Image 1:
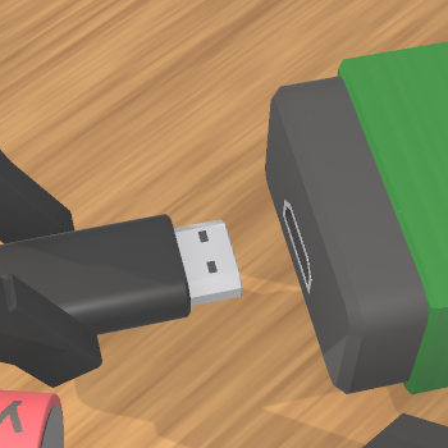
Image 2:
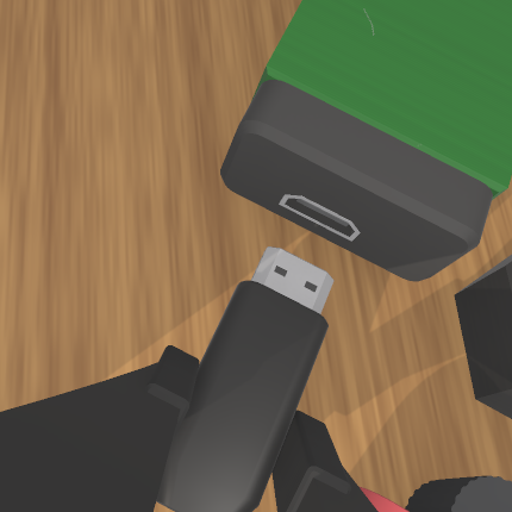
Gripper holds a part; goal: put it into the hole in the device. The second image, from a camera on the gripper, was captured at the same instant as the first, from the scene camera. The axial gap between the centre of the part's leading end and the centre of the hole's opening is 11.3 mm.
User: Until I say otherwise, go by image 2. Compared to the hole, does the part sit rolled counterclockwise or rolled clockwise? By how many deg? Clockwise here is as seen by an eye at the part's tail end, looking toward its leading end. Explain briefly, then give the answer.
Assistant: Across its leading end, its midline runs from [267, 246] to [333, 280]
Matched to the hole, that would run from [267, 246] to [333, 280]
So it's rolled about 0°
Answer: 0°
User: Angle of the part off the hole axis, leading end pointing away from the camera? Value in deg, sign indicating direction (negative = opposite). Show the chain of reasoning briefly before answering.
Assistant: Leading end at [300, 263]
30 mm back along its center line: [236, 412]
If it were straight, that would be at [236, 412]
The difference has a component of 0.2 px away from the camera
At about 1.23 px/mm, that's 0.2 / 1.23 = 0.2 mm
Its tail end leans asin(0.2 / 30) = 0° that way
Answer: 0
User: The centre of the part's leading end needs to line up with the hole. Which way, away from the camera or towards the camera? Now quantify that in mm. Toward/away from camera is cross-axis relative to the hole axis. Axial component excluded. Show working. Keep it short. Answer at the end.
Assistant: Image 2: leading end at [300, 263], hole at [320, 215]
Image 1: leading end at [232, 254], hole at [297, 242]
Let g be the gap along the axis, d the offset away from image 2's camera, and s the offset to the right in image 2
s ≈ 0.0 mm
In image 2 it looks 9.8 mm out along the axis: 0.87 g + 0.49 d = 9.8
In image 1 it looks -0.1 mm across the axis (down is positive): 0.64 d + 0.77 s = -0.1
Solving: g = 11.4 mm, d = -0.2 mm
Answer: 0.2 mm away
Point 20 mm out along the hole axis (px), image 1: [181, 264]
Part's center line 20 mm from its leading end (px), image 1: [114, 276]
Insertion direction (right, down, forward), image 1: [0.98, -0.18, 0.12]
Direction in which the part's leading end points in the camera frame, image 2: [0.41, -0.79, 0.46]
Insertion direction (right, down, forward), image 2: [0.41, -0.79, 0.46]
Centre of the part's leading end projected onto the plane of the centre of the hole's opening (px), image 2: [321, 215]
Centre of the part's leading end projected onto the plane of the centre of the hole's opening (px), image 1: [297, 241]
